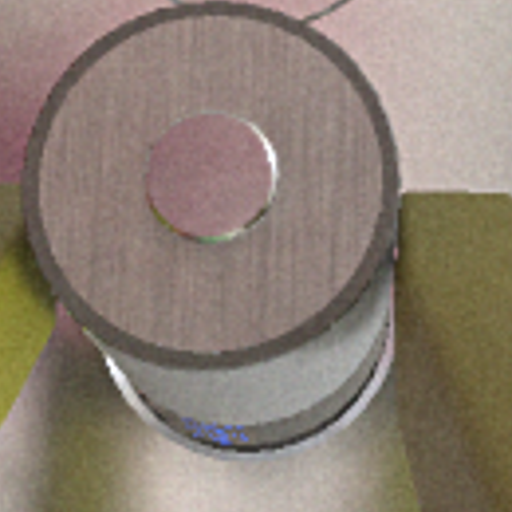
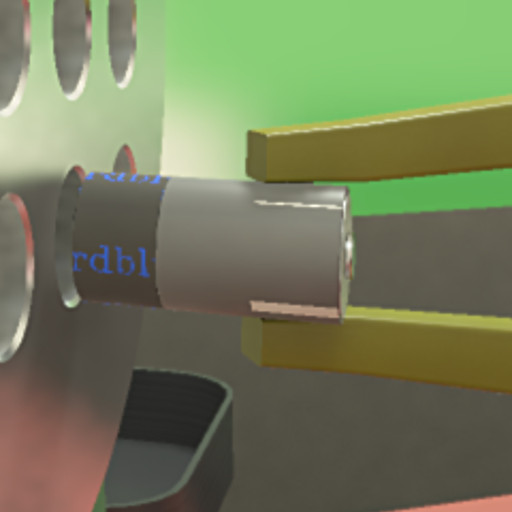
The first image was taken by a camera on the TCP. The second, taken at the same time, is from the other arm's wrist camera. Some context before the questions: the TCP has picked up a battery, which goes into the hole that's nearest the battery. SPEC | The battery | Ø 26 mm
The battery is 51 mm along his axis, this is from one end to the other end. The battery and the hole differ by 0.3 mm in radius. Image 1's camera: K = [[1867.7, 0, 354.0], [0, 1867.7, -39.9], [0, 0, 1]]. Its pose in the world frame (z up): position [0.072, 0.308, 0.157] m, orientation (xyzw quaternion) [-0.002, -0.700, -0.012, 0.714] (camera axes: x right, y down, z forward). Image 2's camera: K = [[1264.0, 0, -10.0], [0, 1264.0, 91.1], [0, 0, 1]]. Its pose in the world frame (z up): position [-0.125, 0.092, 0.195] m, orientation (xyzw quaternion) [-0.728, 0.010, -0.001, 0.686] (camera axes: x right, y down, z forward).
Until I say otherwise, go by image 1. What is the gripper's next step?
It's lined up and straight, so slide it straight in.

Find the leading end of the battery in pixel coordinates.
(249, 302)

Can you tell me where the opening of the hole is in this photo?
(250, 307)

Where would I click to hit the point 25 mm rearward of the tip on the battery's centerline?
(233, 250)

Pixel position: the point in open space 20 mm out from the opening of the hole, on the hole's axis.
(243, 269)

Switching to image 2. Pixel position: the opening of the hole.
(75, 235)

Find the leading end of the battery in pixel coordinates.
(88, 236)

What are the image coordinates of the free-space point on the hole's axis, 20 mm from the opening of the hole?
(173, 240)

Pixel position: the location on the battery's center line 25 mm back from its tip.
(212, 245)

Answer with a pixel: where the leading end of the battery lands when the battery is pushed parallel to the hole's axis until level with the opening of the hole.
(75, 235)

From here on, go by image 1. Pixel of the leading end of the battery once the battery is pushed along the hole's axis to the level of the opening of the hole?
(250, 307)

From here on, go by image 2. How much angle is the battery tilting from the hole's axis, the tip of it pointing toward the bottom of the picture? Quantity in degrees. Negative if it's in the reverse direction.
-1
